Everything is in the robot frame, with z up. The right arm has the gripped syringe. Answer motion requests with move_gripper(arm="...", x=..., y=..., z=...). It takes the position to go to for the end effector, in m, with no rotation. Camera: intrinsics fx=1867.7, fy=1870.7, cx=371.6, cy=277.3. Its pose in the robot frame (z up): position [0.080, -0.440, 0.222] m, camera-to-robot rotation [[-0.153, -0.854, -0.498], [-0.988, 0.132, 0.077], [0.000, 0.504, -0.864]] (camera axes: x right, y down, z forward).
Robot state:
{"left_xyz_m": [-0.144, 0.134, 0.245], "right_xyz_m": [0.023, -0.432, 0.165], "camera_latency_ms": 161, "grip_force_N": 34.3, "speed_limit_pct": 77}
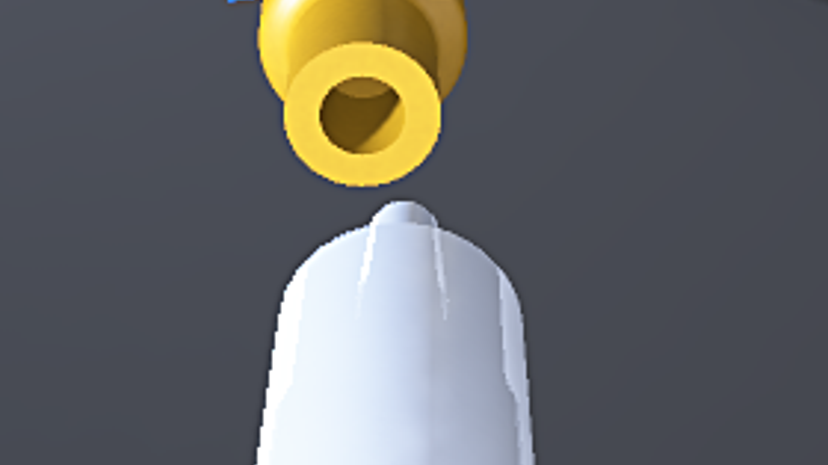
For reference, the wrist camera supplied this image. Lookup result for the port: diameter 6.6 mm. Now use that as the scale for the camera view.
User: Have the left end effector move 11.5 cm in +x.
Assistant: move_gripper(arm="left", x=-0.029, y=0.134, z=0.245)
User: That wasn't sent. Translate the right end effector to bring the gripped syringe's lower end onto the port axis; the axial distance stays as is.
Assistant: move_gripper(arm="right", x=0.022, y=-0.429, z=0.165)
